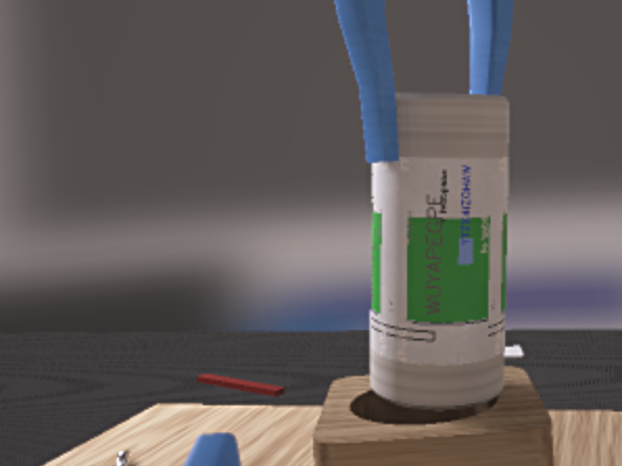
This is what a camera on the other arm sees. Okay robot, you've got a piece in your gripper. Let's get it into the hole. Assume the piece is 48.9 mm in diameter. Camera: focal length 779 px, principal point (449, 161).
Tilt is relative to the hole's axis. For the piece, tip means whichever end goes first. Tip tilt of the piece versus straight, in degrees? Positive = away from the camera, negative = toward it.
+3°
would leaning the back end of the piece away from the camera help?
yes
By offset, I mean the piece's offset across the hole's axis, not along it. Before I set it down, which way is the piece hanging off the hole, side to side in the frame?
Right
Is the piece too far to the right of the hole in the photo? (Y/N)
Y
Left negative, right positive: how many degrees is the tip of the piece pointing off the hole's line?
-4°
